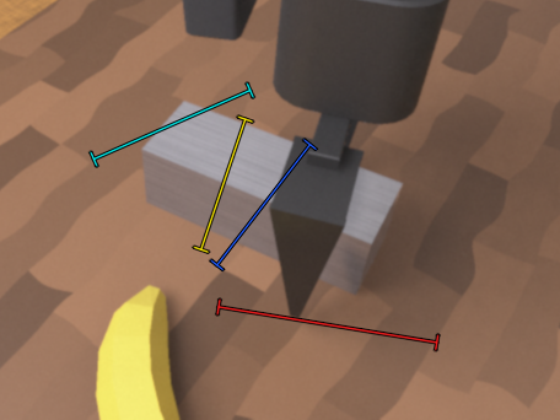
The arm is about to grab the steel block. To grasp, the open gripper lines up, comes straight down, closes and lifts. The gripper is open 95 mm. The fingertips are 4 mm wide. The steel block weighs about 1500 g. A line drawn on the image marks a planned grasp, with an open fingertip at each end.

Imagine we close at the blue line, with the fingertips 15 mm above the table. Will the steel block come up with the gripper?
Yes
